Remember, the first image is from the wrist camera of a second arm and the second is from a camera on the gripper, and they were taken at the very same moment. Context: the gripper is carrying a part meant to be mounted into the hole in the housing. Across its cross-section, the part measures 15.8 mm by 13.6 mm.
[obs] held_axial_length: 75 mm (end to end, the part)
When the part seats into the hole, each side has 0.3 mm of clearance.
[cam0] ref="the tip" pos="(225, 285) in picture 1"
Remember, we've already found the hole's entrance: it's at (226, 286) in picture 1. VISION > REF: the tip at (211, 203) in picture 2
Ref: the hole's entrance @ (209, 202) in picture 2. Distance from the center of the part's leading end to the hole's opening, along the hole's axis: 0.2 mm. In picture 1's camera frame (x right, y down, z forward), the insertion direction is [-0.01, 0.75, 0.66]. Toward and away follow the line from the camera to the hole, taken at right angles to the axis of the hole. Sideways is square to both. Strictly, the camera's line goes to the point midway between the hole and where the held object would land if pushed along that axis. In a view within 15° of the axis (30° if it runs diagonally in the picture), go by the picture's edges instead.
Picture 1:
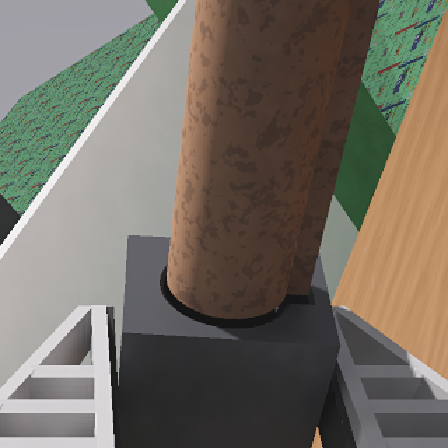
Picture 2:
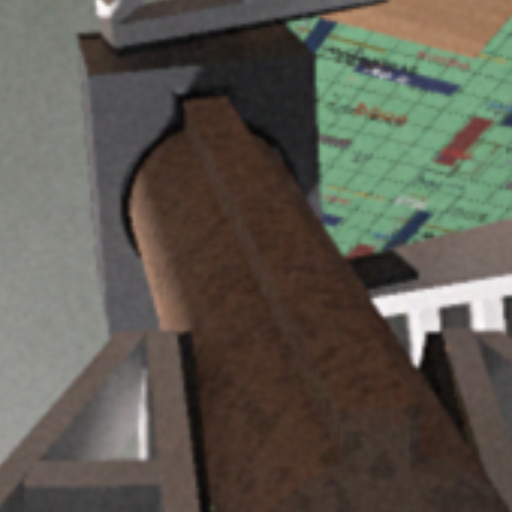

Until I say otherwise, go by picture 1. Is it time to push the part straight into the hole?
Yes. It's lined up and straight, so slide it straight in.
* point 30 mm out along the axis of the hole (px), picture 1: (268, 24)
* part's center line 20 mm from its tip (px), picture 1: (252, 123)
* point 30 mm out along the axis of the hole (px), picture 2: (256, 307)
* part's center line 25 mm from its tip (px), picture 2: (249, 287)
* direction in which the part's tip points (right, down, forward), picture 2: [-0.02, -0.35, 0.93]
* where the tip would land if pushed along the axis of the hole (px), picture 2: (210, 202)
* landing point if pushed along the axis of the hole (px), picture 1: (225, 286)
